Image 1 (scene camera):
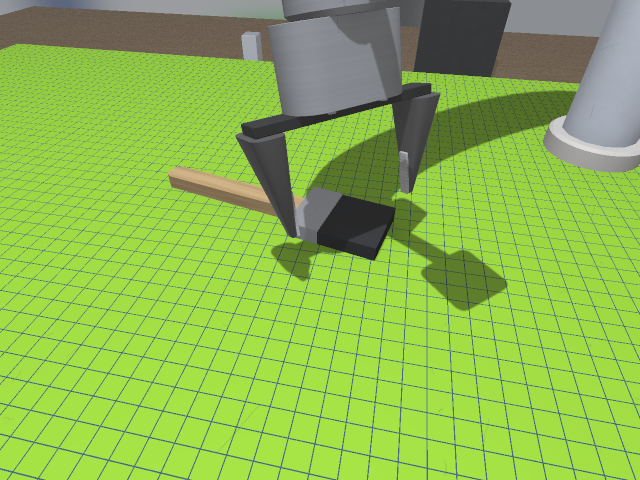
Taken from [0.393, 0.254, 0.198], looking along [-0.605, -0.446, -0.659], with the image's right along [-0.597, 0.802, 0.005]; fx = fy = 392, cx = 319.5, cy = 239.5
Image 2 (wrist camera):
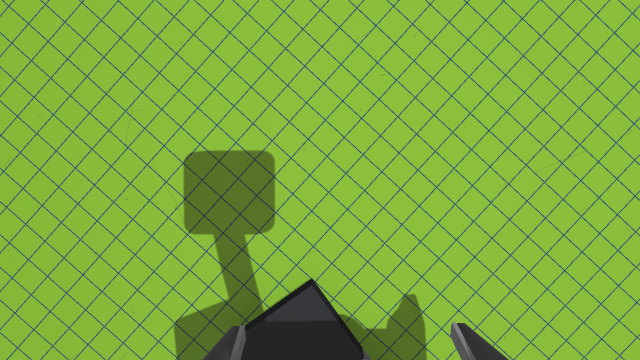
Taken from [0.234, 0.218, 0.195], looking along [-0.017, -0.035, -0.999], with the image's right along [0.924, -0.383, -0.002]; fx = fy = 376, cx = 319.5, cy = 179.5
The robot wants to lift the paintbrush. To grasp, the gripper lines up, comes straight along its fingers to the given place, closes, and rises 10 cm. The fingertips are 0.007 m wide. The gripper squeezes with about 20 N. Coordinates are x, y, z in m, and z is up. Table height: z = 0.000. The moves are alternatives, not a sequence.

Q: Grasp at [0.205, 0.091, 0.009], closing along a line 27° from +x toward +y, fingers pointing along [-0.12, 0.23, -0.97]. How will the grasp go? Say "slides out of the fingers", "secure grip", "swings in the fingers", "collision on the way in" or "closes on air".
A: secure grip

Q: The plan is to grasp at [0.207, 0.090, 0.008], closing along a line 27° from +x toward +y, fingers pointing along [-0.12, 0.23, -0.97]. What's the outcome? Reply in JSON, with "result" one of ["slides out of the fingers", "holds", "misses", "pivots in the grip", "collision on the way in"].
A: {"result": "holds"}

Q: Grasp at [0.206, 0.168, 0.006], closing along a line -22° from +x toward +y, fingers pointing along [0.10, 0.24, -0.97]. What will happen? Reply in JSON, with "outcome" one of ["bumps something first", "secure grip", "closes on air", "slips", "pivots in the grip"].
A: {"outcome": "slips"}

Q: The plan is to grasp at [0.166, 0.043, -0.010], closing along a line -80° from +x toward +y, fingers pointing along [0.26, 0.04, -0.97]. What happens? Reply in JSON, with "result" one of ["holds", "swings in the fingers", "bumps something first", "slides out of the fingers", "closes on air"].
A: {"result": "bumps something first"}

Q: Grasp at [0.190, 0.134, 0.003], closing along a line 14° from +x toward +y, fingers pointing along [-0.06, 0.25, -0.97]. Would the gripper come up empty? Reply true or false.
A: false

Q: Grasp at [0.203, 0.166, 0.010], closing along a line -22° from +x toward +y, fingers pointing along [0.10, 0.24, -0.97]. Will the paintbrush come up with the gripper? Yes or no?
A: No

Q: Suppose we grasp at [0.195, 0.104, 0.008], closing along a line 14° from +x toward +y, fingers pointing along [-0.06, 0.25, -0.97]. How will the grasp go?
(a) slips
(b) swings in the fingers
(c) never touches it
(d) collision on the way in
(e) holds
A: e

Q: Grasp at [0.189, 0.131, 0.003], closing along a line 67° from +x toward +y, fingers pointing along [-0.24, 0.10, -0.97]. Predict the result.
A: A finger hits the paintbrush on the way in.

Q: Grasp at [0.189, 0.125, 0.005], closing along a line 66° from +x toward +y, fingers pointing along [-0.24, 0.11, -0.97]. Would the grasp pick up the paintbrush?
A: No.

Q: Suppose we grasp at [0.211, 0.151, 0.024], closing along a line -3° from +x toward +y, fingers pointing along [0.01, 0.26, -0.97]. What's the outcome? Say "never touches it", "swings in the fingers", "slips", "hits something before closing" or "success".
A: never touches it

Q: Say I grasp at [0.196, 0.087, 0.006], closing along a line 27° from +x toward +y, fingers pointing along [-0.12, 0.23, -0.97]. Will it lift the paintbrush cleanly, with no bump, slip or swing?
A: Yes.

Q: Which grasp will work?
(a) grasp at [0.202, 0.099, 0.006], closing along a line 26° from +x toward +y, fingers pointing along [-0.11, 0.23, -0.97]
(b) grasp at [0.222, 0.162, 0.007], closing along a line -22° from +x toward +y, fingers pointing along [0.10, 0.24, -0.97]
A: (a)
